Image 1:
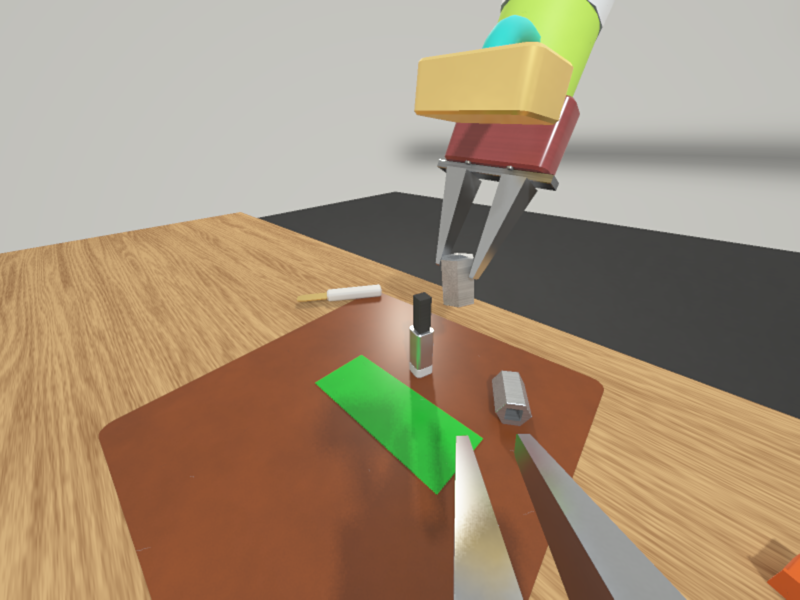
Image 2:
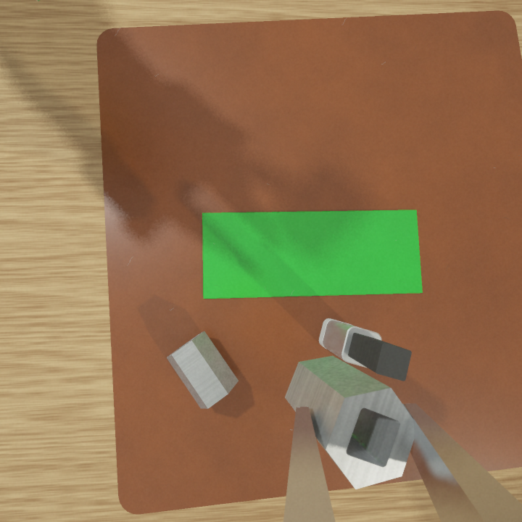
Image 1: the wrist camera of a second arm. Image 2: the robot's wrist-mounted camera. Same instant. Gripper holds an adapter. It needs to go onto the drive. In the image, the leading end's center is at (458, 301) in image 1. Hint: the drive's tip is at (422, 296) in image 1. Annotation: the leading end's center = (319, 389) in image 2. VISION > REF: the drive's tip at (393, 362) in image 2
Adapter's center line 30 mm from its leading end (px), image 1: (457, 266)
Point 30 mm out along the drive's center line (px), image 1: (423, 264)
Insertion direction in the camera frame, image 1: [0.01, 0.87, 0.48]
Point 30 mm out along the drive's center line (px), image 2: (438, 382)
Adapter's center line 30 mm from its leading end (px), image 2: (358, 424)
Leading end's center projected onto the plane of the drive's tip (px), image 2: (317, 387)
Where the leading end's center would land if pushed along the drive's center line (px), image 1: (458, 304)

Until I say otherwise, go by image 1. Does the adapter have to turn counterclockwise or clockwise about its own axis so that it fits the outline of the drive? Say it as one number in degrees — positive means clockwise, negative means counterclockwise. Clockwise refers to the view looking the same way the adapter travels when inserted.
-7.2

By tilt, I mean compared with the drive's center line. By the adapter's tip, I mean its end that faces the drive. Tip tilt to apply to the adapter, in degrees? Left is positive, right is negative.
+5.9°

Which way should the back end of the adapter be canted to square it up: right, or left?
It should be canted right.

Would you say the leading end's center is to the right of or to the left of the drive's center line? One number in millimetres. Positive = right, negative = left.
+31.1

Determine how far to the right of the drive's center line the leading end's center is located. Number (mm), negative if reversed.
+31.1

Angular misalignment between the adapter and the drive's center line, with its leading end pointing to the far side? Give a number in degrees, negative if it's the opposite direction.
-8.0

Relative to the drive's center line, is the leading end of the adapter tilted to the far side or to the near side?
Near side

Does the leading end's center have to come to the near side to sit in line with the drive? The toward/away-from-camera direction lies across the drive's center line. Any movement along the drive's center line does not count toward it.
No

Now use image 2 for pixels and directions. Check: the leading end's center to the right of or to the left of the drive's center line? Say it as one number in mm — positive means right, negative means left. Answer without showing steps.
-31.8

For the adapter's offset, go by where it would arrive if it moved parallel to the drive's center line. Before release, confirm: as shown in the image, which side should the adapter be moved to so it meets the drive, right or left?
Right

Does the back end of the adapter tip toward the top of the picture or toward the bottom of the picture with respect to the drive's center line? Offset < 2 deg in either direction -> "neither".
Down

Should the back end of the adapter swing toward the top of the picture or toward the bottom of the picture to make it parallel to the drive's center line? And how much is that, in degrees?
Up, 2.7 deg
